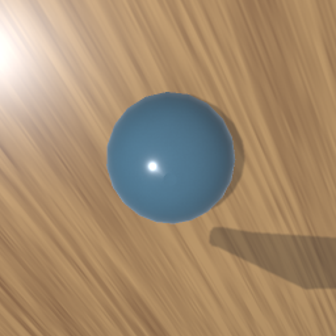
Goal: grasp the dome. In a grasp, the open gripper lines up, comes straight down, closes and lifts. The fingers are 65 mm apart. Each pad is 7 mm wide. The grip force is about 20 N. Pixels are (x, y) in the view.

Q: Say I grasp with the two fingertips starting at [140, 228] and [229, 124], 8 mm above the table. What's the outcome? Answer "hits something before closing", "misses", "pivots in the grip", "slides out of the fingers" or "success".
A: success
